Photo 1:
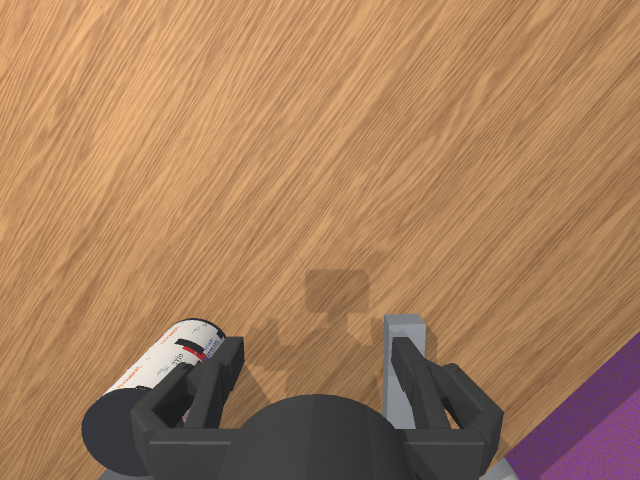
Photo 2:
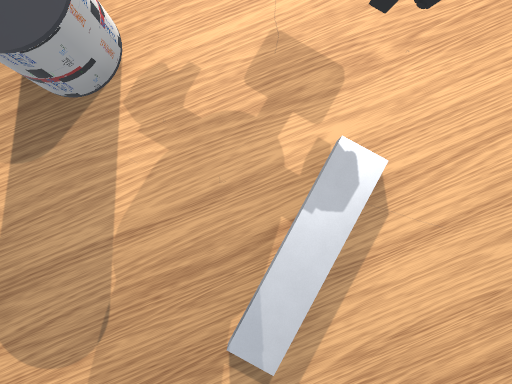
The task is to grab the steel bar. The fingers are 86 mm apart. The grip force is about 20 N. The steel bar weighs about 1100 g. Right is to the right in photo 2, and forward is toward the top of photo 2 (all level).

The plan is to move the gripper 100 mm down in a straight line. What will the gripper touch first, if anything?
Nothing
